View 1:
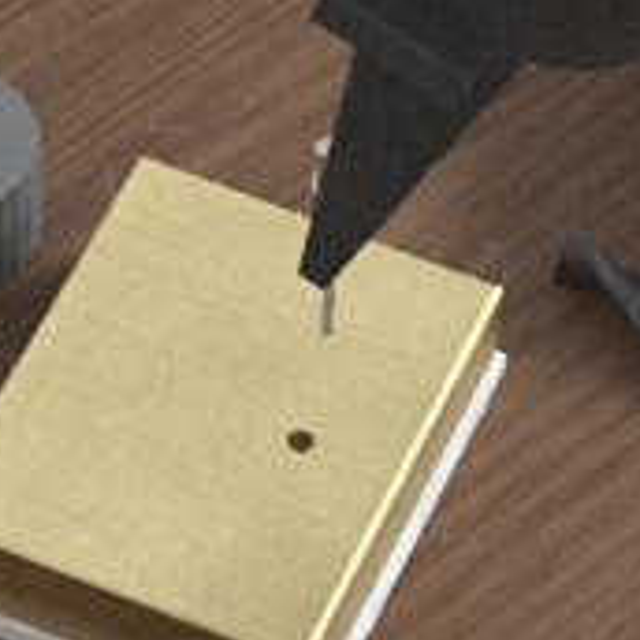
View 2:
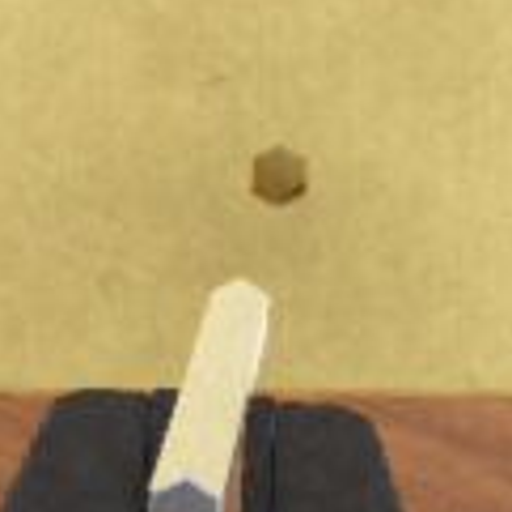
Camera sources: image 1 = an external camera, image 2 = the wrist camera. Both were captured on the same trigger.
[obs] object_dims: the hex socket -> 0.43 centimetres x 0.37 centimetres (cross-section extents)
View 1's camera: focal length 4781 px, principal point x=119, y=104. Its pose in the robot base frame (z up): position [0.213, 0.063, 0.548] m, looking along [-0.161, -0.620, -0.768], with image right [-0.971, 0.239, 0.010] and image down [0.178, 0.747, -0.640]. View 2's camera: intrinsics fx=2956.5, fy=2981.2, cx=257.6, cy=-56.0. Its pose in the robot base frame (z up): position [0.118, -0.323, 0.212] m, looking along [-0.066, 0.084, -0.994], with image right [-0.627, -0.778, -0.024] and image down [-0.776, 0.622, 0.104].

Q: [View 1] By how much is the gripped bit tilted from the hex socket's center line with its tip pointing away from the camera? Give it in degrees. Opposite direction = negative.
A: 2

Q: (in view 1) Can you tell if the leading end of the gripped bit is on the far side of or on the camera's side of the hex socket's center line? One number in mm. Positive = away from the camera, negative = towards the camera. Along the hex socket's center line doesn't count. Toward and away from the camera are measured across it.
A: -2.4

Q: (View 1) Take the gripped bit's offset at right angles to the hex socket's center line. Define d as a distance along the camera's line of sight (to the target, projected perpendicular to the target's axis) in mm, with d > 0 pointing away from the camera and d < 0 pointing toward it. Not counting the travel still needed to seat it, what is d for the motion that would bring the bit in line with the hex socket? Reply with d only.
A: 2.4

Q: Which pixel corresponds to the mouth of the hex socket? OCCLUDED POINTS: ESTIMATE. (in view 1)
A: x=300, y=441

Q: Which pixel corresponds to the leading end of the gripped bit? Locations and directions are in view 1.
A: x=320, y=329

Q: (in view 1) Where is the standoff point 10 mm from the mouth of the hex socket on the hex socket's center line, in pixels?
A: x=303, y=397

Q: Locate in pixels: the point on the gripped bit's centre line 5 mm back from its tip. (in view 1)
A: x=321, y=307

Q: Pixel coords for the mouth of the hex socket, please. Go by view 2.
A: x=278, y=176

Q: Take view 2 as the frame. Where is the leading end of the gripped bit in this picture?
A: x=239, y=308

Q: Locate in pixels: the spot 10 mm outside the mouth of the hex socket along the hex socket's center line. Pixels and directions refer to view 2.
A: x=275, y=205

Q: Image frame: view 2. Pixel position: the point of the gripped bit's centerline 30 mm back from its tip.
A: x=199, y=456

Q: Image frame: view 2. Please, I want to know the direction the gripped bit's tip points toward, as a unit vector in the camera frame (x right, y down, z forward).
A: [0.05, -0.10, 0.99]

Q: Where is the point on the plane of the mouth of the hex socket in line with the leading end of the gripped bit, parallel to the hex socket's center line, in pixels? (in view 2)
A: x=252, y=210

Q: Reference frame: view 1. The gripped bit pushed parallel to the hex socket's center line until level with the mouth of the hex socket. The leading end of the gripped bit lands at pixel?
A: x=311, y=456

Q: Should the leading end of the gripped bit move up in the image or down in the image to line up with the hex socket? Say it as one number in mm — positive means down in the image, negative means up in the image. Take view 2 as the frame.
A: -2.2

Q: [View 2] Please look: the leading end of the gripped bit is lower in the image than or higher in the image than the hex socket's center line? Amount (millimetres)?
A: lower, 2.2 mm
